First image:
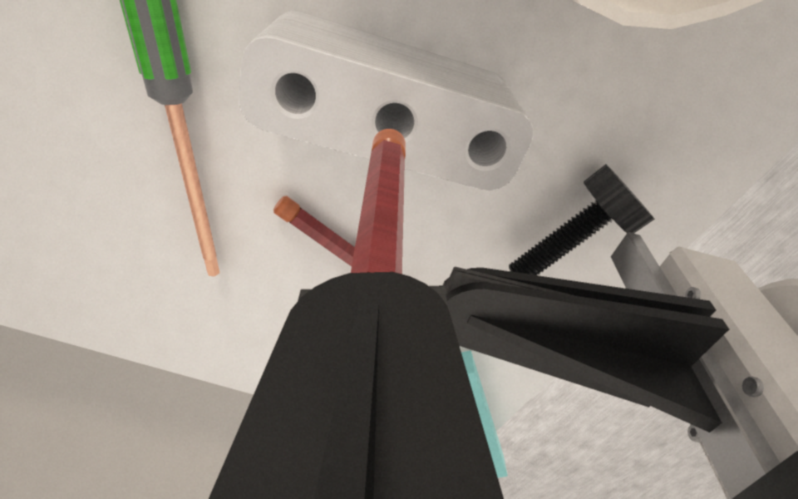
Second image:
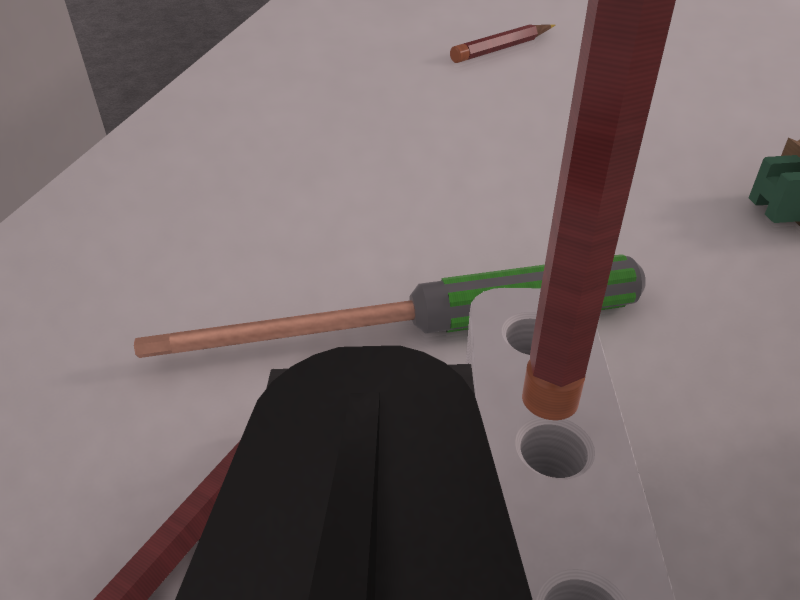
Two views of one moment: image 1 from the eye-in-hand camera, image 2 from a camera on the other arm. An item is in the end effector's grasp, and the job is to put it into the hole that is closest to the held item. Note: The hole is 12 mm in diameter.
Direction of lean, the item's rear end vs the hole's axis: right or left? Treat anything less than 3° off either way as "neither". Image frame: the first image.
neither

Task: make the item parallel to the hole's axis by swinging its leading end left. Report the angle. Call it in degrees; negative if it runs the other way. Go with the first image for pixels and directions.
1

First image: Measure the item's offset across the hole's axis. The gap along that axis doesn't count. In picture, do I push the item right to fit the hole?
Yes

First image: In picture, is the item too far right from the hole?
No

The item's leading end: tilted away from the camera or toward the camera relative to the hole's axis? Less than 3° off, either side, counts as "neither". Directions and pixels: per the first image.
neither

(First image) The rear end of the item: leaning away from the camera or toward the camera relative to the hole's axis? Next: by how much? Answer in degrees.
Toward, 1°

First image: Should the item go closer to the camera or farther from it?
Closer
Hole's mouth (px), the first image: (394, 123)
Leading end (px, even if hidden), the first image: (389, 143)
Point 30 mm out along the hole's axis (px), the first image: (394, 167)
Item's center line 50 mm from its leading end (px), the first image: (380, 240)
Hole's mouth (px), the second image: (554, 446)
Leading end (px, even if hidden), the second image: (549, 403)
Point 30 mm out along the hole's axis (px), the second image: (583, 321)
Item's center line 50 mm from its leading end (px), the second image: (605, 125)
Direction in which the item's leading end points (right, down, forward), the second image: [0.00, 0.79, 0.62]
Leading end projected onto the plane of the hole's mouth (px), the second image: (541, 442)
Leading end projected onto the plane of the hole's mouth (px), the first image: (389, 129)
